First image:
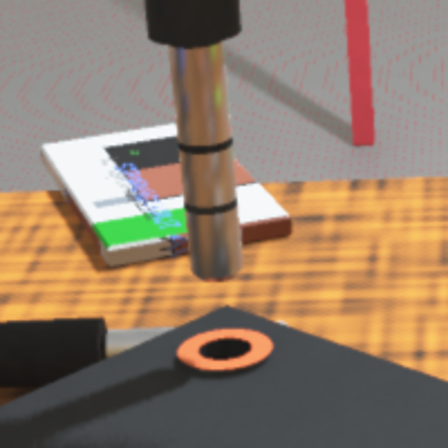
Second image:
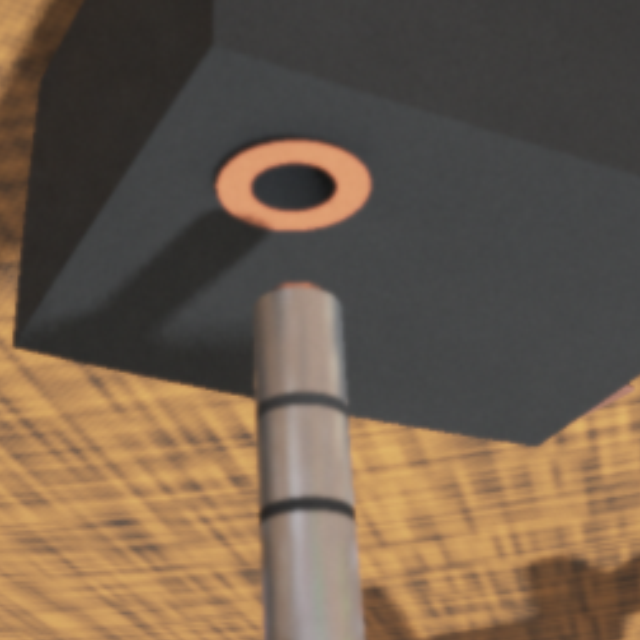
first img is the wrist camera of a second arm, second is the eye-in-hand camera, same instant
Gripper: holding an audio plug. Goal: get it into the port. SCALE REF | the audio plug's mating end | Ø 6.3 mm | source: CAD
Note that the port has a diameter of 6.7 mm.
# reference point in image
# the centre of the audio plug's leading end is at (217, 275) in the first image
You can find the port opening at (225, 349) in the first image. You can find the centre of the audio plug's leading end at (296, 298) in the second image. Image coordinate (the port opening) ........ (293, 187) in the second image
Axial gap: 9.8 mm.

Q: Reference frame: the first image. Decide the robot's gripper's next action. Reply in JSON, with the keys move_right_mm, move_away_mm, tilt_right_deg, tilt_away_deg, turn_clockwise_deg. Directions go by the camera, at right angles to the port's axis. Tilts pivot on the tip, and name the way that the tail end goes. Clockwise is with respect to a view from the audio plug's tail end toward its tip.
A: {"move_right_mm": 0.1, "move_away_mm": -0.1, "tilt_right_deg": 0, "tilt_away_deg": 0, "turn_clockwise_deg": 0}

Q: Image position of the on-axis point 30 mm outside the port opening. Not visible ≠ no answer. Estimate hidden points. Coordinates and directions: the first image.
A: (203, 114)

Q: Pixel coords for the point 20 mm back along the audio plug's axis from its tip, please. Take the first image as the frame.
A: (202, 116)

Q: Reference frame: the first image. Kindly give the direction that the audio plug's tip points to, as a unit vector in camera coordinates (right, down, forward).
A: [0.06, 0.91, 0.40]

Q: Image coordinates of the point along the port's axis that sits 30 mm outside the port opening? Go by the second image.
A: (311, 567)

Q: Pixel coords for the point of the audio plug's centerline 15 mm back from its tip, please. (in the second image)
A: (305, 492)

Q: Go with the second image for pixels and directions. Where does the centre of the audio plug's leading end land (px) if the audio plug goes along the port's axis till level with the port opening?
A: (292, 186)

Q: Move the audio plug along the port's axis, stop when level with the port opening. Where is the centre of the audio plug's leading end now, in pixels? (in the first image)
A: (224, 348)

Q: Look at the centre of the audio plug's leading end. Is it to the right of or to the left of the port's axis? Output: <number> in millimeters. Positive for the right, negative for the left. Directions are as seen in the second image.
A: -0.1
